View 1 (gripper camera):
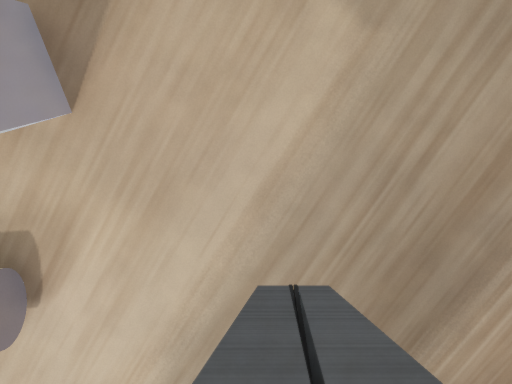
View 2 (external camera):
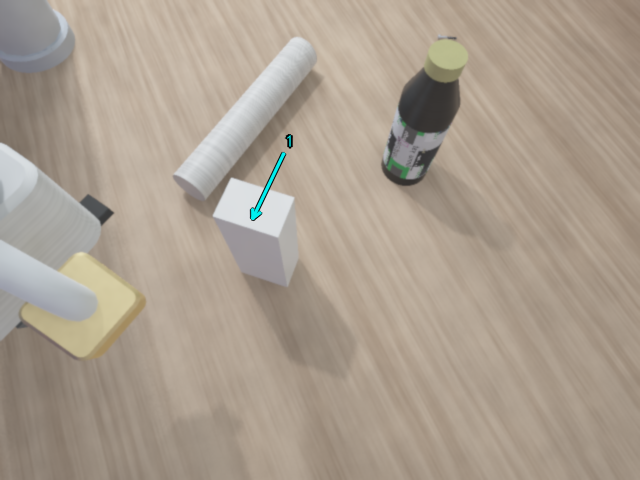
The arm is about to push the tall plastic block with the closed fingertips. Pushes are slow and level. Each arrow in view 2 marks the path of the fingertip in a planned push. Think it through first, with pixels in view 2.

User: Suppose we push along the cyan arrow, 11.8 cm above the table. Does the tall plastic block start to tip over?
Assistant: Center of mass: (263, 240)
Path: (283, 153) to (252, 218)
The push is 11.8 cm up, and the edge of the base is 1.6 cm past the center of mass.
Tipping takes table friction over about 0.1, and most tables have more.
Answer: Yes
